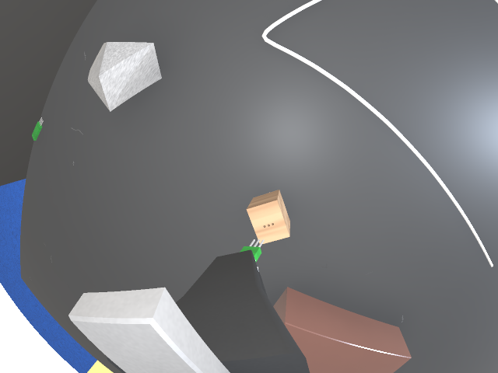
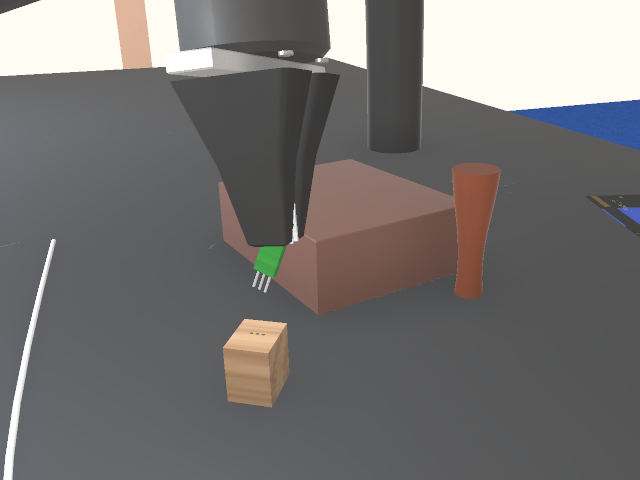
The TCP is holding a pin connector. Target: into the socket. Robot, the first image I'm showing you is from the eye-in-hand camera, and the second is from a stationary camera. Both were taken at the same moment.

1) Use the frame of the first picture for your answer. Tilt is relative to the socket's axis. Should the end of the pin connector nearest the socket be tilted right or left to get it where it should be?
left
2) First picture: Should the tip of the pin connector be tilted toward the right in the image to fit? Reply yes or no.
no
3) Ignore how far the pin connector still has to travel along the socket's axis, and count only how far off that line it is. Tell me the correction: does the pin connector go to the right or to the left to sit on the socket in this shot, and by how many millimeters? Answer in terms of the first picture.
To the right, 2.8 millimeters
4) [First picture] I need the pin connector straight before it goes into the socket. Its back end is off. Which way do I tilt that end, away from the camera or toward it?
Toward the camera.
